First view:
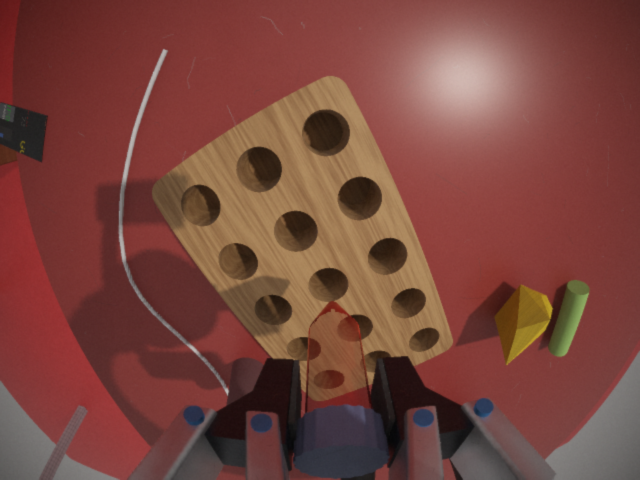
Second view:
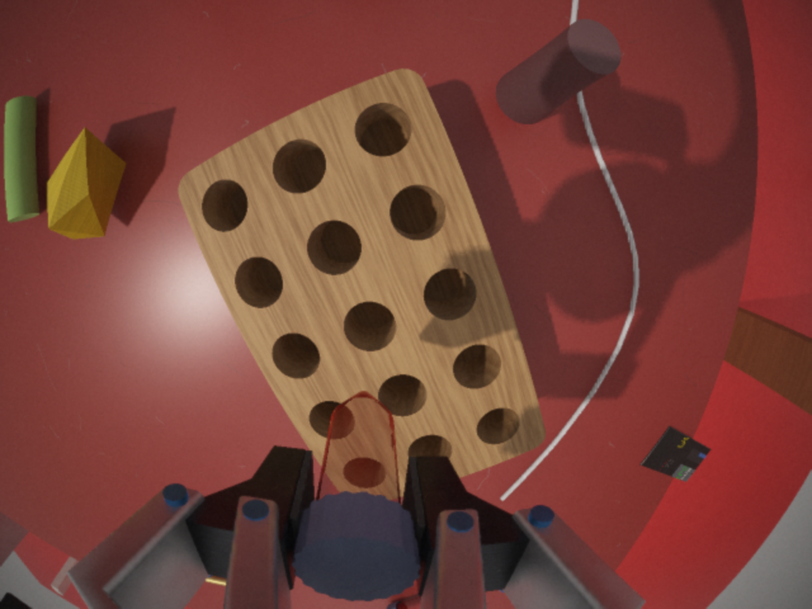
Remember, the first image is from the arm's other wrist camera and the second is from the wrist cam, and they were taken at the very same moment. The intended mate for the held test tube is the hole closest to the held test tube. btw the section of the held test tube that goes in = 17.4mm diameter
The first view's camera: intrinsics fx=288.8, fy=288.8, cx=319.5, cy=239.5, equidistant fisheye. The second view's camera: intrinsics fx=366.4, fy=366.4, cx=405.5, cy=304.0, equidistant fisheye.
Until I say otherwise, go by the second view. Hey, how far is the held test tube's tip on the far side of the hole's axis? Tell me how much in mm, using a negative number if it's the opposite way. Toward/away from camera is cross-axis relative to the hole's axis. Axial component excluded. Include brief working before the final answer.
The second view: tip at [363, 396], hole at [369, 327]
The first view: tip at [332, 305], hole at [328, 285]
Let g be the gap along the axis, d the offset away from the second view's camera, and s the offset to the right in the second view
s ≈ 1.4 mm
In the second view it looks 21.8 mm out along the axis: 0.33 g + 0.94 d - 0.01 s = 21.8
In the first view it looks 8.0 mm out along the axis: 0.53 g - 0.84 d - 0.15 s = 8.0
Solving: g = 33.6 mm, d = 11.4 mm
Answer: +11.4
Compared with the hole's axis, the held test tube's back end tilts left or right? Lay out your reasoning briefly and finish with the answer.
Tip at [363, 396]
50 mm back along its center line: [357, 518]
If it were straight, that would be at [349, 519]
The difference has a component of 8.5 px right
At about 5.11 px/mm, that's 8.5 / 5.11 = 1.7 mm
Its back end leans asin(1.7 / 50) = 2° that way, so its tip points left
Answer: Right
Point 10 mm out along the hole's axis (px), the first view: [329, 296]
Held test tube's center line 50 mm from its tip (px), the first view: [339, 418]
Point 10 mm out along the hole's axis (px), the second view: [368, 336]
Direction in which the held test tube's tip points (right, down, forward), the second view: [-0.07, -0.26, 0.96]
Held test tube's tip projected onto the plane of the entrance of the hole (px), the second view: [369, 354]
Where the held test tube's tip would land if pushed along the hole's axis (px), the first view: [327, 265]
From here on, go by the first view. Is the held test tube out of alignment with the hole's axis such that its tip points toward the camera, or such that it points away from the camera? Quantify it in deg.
0 deg
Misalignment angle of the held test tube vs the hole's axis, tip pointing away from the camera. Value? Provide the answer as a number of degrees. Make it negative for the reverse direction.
0
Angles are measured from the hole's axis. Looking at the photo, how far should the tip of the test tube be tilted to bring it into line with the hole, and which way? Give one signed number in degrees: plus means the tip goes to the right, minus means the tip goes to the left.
-2°
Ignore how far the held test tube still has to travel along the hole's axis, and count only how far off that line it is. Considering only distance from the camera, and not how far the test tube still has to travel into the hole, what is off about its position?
It is too close to the camera
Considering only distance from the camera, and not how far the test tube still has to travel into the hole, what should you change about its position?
Move it farther from the camera
